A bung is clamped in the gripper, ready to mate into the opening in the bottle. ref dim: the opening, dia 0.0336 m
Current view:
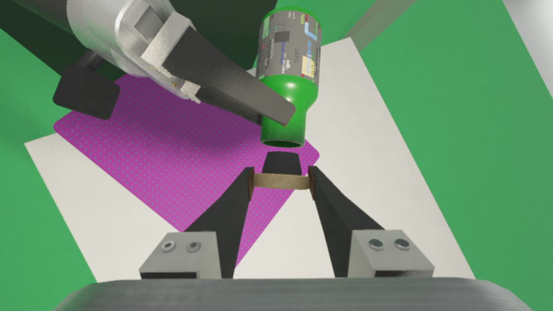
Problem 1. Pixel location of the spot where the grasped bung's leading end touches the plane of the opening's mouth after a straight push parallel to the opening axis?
(283, 143)

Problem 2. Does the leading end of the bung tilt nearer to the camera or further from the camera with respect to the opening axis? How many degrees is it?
0°

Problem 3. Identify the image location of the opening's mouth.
(282, 144)

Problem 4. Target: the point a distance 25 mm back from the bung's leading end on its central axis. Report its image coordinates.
(281, 183)

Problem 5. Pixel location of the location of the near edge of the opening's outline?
(282, 140)

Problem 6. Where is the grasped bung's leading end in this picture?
(282, 153)

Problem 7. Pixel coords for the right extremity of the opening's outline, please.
(300, 145)

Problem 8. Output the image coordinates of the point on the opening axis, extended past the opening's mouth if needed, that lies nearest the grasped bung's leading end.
(281, 154)

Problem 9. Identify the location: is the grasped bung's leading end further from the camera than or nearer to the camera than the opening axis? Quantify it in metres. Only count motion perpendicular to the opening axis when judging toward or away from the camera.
Unclear from this view: probably between 0.015 m nearer and 0.006 m further. I'd look again from closer, or from another side.

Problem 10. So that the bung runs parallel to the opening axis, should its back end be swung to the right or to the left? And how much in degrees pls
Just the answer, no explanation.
Left, 1°

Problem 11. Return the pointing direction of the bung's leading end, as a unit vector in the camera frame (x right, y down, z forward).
[0.06, -0.99, 0.11]
